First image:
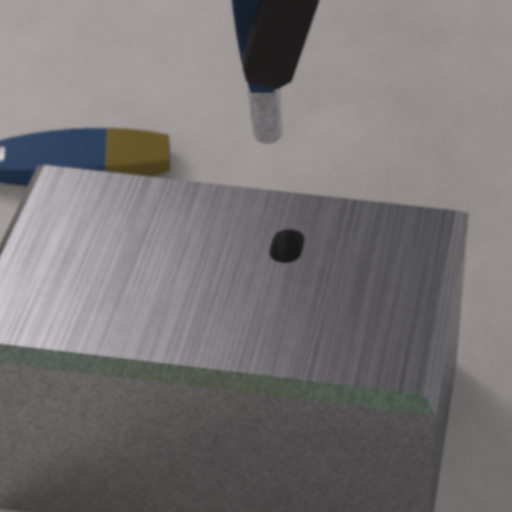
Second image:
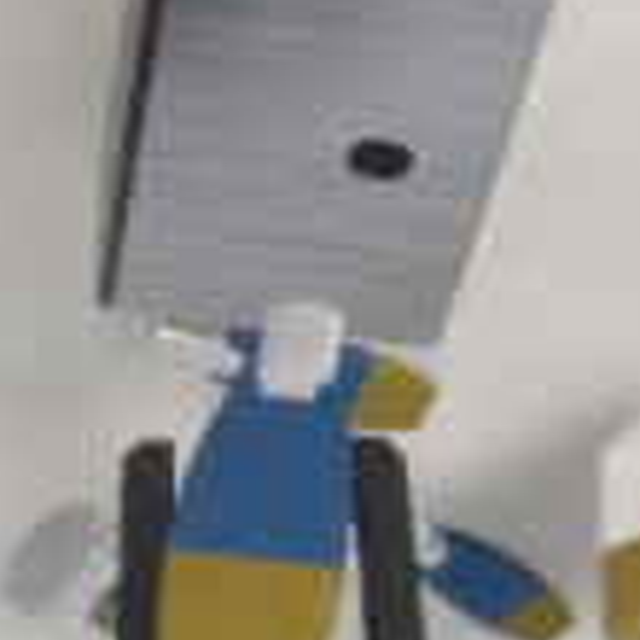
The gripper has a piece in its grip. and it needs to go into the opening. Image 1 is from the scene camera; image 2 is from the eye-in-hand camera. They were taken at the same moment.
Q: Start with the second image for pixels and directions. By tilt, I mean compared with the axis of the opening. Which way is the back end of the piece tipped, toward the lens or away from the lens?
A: Toward the lens
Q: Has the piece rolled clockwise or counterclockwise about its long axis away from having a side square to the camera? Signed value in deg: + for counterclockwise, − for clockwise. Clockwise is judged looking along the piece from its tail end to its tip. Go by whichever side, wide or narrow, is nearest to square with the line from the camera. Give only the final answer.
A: 8
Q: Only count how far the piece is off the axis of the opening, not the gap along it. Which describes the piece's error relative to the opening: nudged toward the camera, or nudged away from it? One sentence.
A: It's nudged toward the camera.
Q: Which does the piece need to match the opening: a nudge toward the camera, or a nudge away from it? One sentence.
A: It needs a nudge away from the camera.
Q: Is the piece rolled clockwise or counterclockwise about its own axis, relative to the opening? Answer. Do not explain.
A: Counterclockwise
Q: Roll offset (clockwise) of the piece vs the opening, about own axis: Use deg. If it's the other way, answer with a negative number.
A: -11
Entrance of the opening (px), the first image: x=287, y=245
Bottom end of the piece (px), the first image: x=267, y=124
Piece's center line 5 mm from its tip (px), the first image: x=265, y=97
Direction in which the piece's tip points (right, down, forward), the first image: [-0.01, 0.51, 0.86]
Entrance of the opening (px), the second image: x=379, y=160
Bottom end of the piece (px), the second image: x=305, y=319
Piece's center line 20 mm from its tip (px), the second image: x=273, y=473
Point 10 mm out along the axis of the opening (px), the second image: x=394, y=211
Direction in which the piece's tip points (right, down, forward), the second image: [0.19, -0.55, 0.81]
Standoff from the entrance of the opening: 29.2 mm
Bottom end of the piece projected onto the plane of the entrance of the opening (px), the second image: x=276, y=150
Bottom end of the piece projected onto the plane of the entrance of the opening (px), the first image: x=275, y=299
